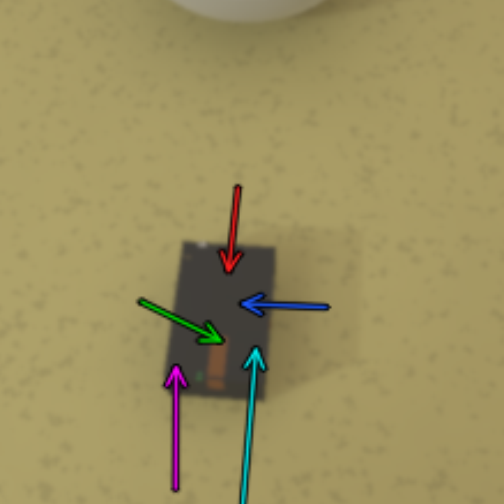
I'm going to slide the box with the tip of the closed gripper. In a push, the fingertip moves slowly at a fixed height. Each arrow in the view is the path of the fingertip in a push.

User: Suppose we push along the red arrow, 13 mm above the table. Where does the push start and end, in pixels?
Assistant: From (238, 187) to (228, 270)

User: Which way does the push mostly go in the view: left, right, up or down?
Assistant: down

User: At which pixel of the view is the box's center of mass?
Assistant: (222, 319)

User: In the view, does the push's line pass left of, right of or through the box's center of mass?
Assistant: Through it

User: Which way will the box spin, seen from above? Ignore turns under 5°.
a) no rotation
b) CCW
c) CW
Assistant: a
